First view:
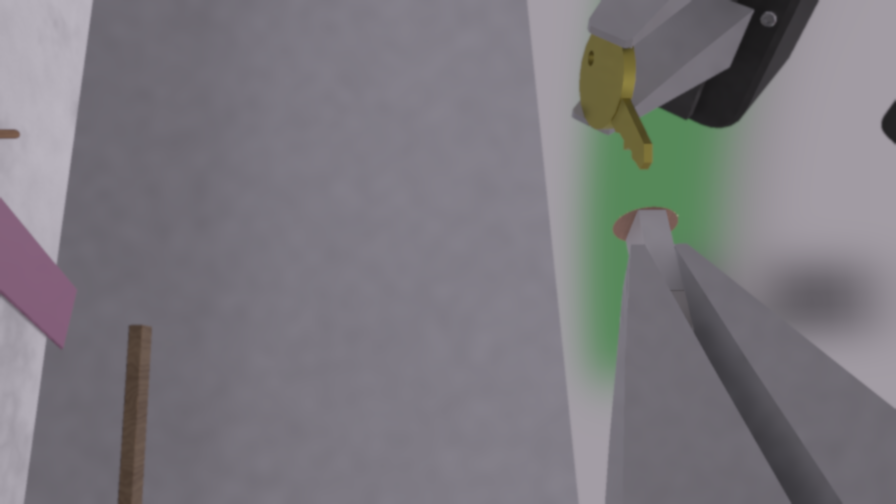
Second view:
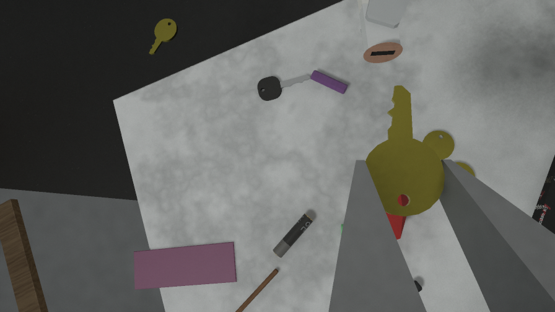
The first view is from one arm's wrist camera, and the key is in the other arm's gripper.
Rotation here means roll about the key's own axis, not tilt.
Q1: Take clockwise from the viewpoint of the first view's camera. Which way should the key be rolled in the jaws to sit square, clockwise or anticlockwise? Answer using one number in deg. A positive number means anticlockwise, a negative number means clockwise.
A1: 9

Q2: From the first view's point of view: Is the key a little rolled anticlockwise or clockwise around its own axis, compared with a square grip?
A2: Clockwise
